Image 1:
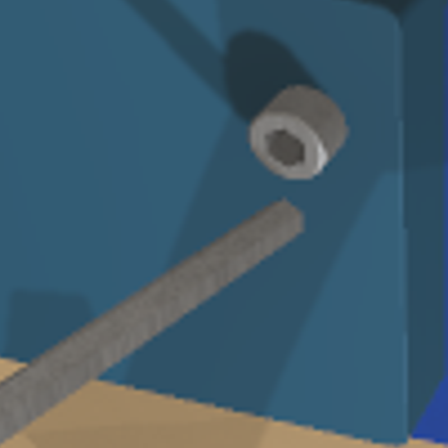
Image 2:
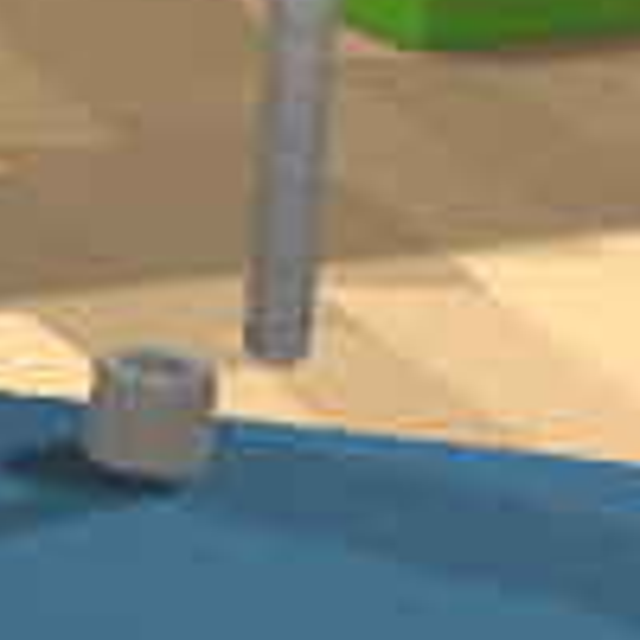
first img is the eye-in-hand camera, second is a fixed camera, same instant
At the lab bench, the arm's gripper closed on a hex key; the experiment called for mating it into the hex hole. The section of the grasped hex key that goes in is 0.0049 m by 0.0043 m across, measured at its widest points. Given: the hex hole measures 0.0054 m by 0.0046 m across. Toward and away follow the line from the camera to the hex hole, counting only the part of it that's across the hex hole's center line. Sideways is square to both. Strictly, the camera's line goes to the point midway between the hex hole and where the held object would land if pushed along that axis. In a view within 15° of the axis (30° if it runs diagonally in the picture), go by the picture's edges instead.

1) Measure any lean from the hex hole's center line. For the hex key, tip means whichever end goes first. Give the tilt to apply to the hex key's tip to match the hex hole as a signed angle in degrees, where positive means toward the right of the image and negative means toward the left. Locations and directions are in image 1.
-10.9°

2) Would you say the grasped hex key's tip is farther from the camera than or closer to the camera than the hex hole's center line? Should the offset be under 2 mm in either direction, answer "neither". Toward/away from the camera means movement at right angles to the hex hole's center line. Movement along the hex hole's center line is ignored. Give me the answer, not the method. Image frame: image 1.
farther

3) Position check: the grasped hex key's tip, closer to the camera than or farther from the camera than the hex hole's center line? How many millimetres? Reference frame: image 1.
farther, 6.7 mm

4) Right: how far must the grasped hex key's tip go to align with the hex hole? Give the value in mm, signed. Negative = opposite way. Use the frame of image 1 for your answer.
-5.2

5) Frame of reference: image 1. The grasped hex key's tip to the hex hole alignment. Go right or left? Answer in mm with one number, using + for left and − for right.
5.2

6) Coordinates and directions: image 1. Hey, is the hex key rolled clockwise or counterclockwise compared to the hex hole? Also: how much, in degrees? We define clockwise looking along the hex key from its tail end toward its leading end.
counterclockwise, 3.7 degrees

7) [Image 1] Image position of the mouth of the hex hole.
(285, 147)

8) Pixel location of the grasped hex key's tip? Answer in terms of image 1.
(288, 216)

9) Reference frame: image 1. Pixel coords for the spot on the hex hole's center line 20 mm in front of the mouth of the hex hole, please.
(203, 238)

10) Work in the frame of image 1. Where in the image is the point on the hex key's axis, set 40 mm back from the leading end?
(38, 386)

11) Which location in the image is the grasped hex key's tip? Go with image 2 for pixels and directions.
(276, 354)

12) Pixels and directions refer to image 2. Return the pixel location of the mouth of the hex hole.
(157, 364)

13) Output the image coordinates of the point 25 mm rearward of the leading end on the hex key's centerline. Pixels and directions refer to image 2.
(299, 44)

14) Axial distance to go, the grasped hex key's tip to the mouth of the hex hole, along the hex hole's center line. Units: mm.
1.7 mm

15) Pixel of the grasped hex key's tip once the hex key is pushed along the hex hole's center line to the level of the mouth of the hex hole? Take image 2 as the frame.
(273, 375)

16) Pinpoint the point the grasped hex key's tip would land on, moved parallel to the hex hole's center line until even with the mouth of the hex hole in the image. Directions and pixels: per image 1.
(294, 209)

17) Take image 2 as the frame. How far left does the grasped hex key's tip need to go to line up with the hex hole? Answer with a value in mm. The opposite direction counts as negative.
8.5

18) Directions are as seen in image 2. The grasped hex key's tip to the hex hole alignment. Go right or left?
left
